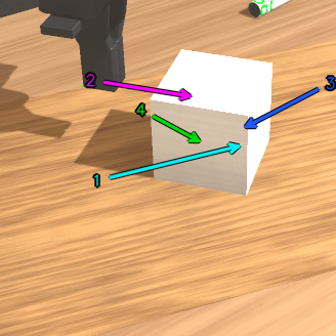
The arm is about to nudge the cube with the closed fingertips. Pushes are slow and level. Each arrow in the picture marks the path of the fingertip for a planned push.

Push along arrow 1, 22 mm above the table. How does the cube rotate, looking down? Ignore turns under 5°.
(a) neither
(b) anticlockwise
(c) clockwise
b
